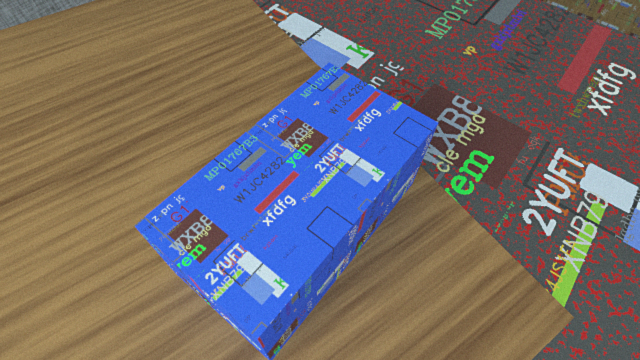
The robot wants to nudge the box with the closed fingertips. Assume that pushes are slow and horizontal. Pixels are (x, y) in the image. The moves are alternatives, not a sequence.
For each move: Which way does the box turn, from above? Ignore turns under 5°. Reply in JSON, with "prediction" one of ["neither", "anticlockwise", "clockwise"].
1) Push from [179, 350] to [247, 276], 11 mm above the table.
{"prediction": "neither"}
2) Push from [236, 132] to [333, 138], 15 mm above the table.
{"prediction": "clockwise"}
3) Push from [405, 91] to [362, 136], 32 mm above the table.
{"prediction": "neither"}
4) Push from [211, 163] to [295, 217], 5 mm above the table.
{"prediction": "neither"}
